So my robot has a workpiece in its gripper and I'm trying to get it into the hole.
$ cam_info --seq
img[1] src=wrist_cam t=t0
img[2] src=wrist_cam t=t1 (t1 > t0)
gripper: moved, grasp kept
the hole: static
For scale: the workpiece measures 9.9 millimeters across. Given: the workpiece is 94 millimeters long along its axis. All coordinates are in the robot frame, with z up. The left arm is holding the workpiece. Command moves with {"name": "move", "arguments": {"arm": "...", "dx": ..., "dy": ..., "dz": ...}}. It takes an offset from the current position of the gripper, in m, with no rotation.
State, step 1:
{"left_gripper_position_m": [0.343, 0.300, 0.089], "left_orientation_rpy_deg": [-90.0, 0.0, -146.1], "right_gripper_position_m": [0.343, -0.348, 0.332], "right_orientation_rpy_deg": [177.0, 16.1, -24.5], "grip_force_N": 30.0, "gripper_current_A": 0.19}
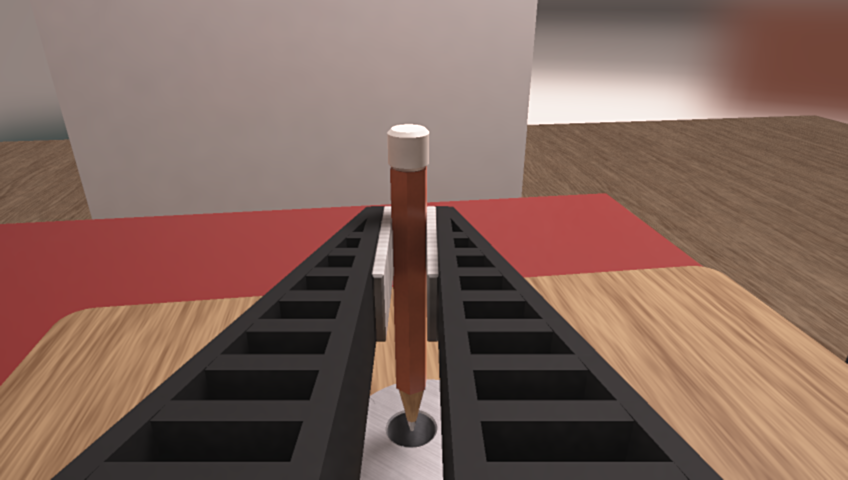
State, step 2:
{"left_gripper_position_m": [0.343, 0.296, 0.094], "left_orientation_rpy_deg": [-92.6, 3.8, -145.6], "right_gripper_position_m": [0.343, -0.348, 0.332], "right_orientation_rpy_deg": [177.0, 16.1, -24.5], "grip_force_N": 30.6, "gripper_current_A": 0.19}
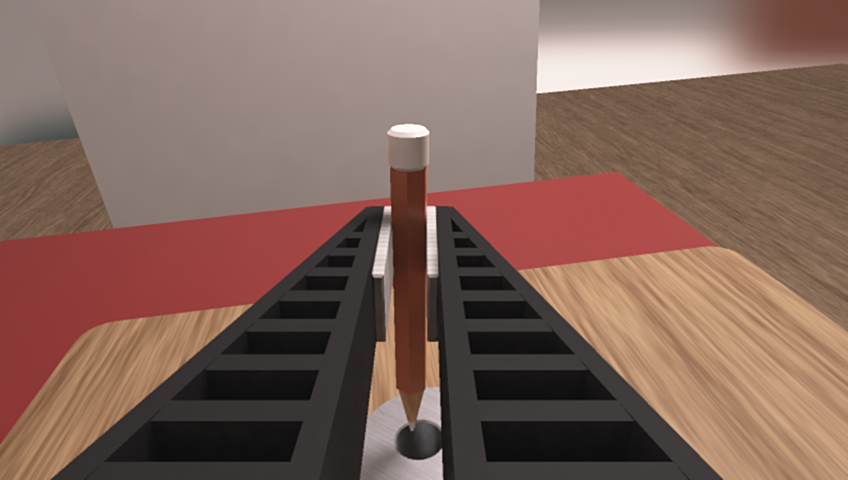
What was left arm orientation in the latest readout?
[-92.6, 3.8, -145.6]
